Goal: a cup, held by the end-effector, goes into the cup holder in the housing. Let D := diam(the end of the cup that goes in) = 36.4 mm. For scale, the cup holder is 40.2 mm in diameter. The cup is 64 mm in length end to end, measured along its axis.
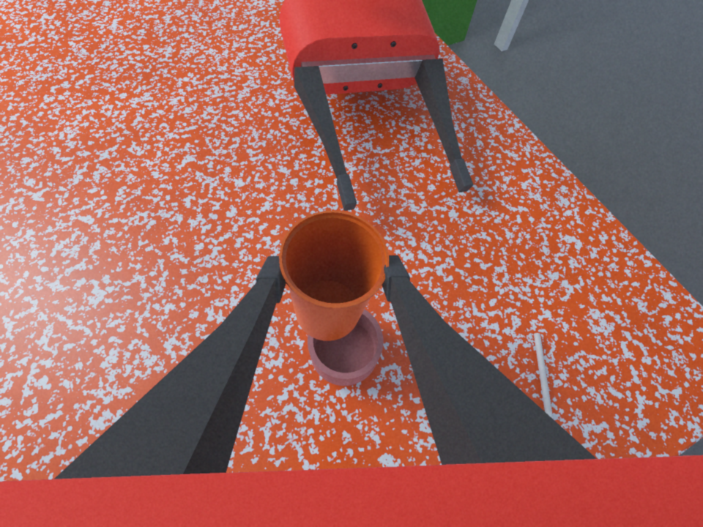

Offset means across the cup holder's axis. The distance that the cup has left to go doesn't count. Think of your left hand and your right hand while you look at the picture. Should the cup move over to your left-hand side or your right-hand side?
It should move over to the right-hand side.
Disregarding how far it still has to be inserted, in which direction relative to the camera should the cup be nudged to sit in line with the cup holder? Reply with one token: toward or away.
toward
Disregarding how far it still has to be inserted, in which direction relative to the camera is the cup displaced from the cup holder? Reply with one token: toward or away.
away
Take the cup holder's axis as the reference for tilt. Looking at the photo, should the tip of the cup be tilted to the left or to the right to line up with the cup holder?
To the right.
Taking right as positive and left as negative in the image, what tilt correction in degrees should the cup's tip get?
4°
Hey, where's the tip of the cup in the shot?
(327, 308)
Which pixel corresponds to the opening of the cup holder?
(345, 339)
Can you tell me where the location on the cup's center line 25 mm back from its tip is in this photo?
(330, 292)
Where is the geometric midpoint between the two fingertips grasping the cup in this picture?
(333, 267)
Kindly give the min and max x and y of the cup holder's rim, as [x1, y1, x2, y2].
[313, 309, 377, 372]
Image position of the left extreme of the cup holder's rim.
(313, 339)
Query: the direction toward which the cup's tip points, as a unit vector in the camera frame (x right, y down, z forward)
[-0.10, 0.45, 0.89]
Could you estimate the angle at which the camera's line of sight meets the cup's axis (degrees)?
20
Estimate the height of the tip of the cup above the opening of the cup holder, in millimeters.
28
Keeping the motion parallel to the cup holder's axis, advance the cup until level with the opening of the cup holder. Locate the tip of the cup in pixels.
(328, 323)
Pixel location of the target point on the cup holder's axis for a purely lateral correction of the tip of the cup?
(346, 326)
